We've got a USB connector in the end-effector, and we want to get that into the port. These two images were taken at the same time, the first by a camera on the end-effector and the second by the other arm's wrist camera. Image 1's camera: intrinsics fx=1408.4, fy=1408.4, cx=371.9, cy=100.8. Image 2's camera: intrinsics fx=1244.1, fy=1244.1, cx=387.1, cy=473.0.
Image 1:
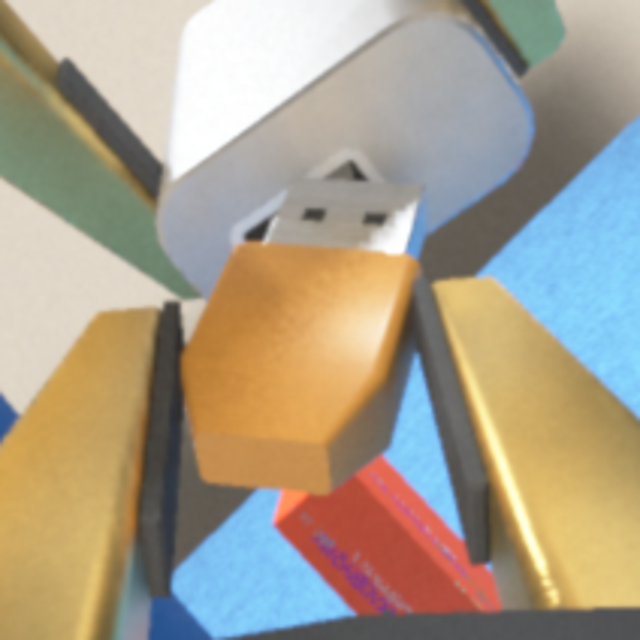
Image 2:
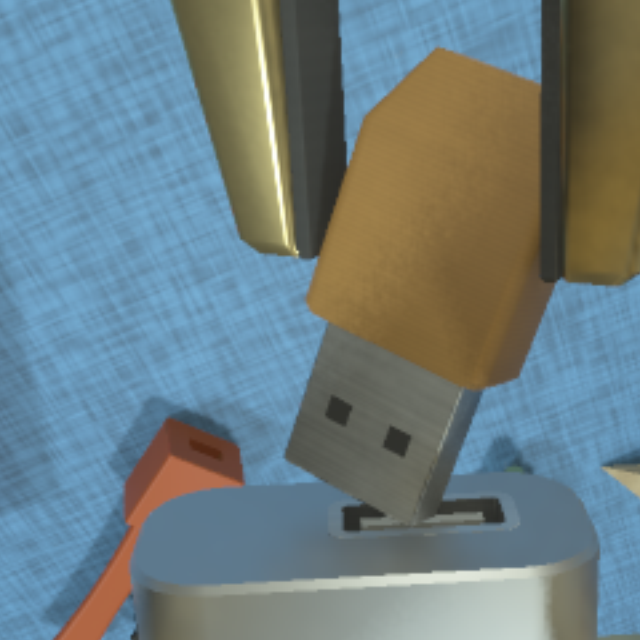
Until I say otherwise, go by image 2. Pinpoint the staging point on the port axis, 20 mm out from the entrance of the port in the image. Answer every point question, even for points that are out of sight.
[414, 259]
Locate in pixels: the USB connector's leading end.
[358, 488]
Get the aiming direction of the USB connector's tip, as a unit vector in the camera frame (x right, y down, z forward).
[-0.32, 0.88, 0.34]
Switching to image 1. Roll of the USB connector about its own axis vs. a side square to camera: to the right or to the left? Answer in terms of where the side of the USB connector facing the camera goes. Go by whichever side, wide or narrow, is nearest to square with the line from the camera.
Left
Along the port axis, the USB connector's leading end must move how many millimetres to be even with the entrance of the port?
2.3 mm
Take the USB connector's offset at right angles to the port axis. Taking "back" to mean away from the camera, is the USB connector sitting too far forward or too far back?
too far forward
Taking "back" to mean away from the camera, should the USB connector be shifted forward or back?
back
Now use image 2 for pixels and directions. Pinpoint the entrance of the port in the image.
[422, 514]
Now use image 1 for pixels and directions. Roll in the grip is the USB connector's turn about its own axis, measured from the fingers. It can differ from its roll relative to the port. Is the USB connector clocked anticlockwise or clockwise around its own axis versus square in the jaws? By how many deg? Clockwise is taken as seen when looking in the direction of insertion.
1.9° anticlockwise
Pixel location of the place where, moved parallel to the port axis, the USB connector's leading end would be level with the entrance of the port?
[358, 190]
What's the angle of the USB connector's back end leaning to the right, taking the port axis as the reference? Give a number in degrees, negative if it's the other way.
-18.6
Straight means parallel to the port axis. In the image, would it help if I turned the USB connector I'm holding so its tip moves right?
No
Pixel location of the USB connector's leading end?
[360, 200]
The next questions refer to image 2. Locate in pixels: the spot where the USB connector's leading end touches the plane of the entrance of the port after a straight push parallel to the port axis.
[359, 515]
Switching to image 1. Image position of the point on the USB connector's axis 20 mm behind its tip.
[305, 348]
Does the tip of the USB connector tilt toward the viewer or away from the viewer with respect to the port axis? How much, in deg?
10.3° toward
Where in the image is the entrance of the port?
[311, 216]
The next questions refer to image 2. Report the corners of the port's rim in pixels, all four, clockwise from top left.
[341, 506], [498, 497], [506, 523], [342, 532]
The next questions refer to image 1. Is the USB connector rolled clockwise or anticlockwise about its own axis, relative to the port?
Clockwise
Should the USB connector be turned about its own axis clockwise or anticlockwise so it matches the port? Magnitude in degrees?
32.4° anticlockwise
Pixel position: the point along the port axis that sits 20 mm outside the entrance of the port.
[324, 319]
